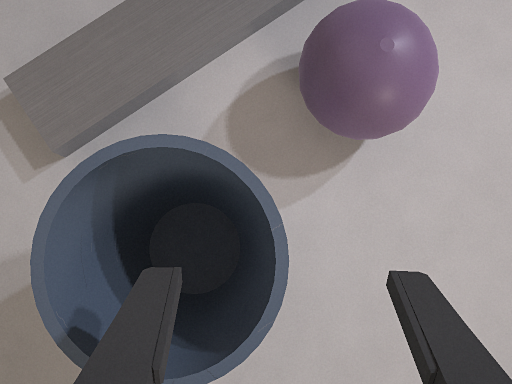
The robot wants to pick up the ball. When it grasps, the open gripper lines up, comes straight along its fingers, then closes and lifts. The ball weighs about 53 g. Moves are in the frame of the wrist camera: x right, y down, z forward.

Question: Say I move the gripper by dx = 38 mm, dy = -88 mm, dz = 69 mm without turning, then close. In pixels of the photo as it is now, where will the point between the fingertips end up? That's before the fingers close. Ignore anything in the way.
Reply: (372, 17)

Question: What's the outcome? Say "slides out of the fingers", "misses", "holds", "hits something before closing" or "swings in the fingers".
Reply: slides out of the fingers

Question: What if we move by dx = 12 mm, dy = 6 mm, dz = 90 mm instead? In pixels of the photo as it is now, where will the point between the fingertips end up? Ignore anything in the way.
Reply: (299, 252)

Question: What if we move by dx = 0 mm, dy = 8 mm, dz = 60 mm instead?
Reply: (274, 268)
